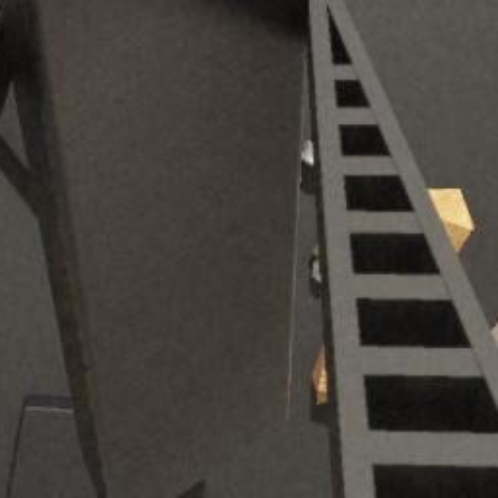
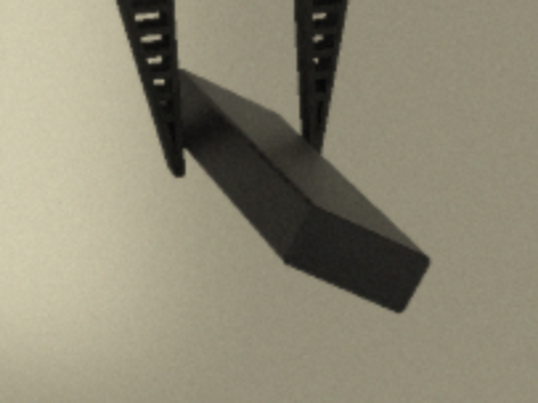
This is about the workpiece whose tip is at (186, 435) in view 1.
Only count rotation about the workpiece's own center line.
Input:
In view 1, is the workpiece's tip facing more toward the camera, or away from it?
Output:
away

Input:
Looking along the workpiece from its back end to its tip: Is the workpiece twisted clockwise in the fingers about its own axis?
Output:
no

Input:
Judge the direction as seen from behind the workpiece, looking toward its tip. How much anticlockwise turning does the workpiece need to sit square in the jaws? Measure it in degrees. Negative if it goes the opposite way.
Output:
-32
